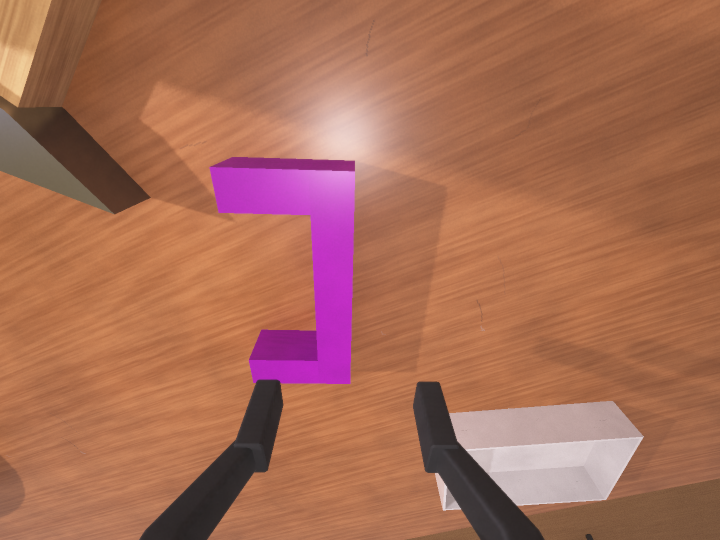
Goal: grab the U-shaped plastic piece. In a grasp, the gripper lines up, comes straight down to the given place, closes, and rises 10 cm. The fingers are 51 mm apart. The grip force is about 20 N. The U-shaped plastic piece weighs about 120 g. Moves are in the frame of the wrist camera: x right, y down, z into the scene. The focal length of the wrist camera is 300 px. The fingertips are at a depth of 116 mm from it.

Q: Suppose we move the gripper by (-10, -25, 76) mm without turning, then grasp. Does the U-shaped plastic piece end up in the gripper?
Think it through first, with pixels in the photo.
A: Open fingertips: (297, 304) and (377, 306)
Their height above the table: 10 mm
Way in: clear.
The fingers overlap it by 19 mm from their tips.
Width at the pads: 20 mm
Once gripped, the pads press on it head-on.
Weight: about 120 g
Center of mass: (314, 284), 21 mm horizontally from the middle of where it's gripped
The pads can hold that.
Answer: Yes
